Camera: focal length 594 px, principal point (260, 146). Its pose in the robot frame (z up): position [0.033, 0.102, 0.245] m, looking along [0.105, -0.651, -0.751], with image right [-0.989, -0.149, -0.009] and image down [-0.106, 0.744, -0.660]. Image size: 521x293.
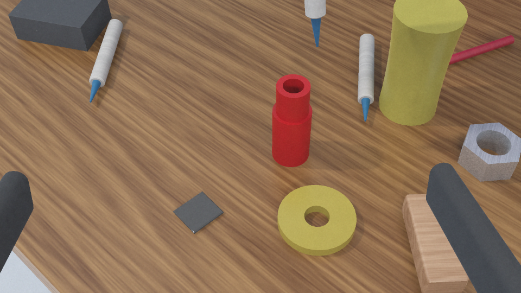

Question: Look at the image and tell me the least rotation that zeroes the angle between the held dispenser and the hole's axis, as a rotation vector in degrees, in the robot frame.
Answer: [-9, -7, 0]
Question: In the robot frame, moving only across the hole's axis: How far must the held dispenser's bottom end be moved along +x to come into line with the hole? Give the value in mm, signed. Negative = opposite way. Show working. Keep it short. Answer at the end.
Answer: Move right ≈ -11.8 mm, along [-1.00, -0.06, 0.00]
Move farther from the camera ≈ -9.4 mm, along [0.06, -1.00, 0.00]
x: -11.8 × -1.0 + -9.4 × 0.06 = 11.2 mm
Answer: 11.2
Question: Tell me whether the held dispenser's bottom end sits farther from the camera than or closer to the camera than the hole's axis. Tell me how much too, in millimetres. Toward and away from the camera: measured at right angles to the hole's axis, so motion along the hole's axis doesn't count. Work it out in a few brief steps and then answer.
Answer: Leading end at (317, 46), hole at (293, 85)
Gap along the axis ≈ 21.3 mm
Pushed straight in, it lands at (315, 75)
Its miss has a component of 11.3 px farther from the camera
Scale that way ≈ 1.19 px/mm
Offset = 11.3 / 1.19 = 9.5 mm
Answer: Farther, 9.5 mm
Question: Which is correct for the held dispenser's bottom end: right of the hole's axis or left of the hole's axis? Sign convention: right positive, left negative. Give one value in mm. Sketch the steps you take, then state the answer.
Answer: Leading end at (317, 46), hole at (293, 85)
Gap along the axis ≈ 21.3 mm
Pushed straight in, it lands at (315, 75)
Its miss has a component of 20.9 px right
Scale that way ≈ 1.76 px/mm
Offset = 20.9 / 1.76 = 11.9 mm
Answer: 11.9
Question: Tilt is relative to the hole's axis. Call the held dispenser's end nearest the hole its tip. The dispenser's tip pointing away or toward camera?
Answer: toward
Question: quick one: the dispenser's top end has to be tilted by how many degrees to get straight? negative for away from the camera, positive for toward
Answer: +9°
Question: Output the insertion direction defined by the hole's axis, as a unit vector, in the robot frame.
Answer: [0.00, 0.00, -1.00]
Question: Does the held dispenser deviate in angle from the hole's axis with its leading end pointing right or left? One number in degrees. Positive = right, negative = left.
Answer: 6
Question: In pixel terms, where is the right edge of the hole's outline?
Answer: (304, 86)
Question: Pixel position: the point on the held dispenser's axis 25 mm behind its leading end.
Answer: (315, 4)
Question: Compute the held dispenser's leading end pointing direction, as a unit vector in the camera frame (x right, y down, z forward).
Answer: [0.11, 0.78, 0.62]
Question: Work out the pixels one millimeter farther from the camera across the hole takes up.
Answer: 1.2
